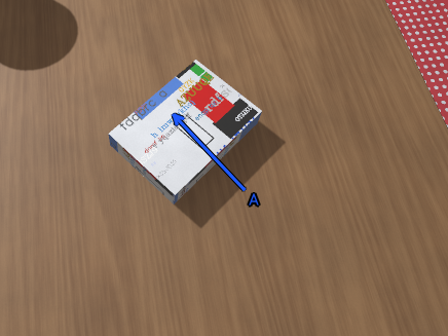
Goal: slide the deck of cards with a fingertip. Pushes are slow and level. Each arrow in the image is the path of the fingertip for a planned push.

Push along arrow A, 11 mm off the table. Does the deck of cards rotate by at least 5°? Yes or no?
No
